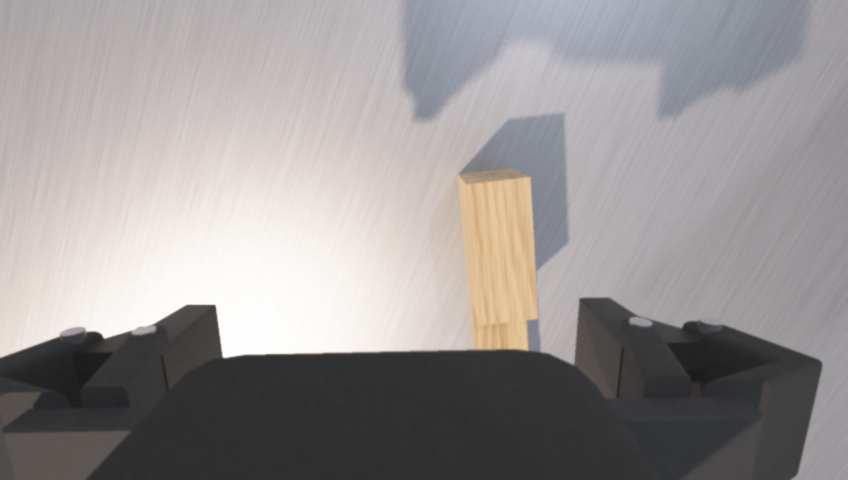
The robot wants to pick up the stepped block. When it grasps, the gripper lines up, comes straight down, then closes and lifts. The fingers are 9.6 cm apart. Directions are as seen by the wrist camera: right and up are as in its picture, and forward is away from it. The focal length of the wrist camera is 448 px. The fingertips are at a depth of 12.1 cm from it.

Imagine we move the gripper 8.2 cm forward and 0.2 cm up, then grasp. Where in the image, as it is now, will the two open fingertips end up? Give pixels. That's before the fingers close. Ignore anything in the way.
(302, 296) and (514, 293)

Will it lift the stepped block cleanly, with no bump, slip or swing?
No.
